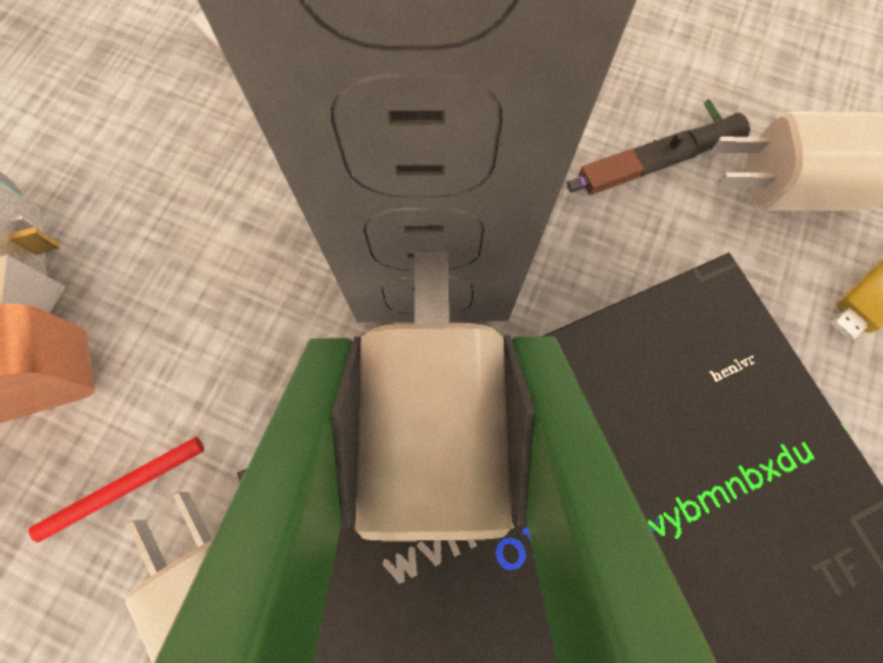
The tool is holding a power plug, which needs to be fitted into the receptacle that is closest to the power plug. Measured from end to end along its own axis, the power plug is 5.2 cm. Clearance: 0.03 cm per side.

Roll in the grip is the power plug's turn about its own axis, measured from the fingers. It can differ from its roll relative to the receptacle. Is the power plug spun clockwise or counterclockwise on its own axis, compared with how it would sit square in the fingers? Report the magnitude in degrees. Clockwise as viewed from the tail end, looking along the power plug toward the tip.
counterclockwise, 0.7°

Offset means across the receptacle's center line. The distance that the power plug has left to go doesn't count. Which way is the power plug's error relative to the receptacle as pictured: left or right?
Right

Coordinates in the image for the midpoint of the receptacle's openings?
[424, 243]

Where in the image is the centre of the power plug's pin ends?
[431, 263]

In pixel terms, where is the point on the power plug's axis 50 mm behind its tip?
[434, 524]

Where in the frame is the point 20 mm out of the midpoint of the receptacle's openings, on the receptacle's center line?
[425, 336]

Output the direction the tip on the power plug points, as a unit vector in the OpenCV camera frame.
[-0.01, -0.96, 0.28]

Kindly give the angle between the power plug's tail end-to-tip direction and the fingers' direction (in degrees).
49.3°

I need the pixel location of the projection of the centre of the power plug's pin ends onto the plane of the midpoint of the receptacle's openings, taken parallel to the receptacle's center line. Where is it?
[431, 243]

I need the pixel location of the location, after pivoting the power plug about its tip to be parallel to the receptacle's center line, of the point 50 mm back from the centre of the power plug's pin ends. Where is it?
[433, 524]
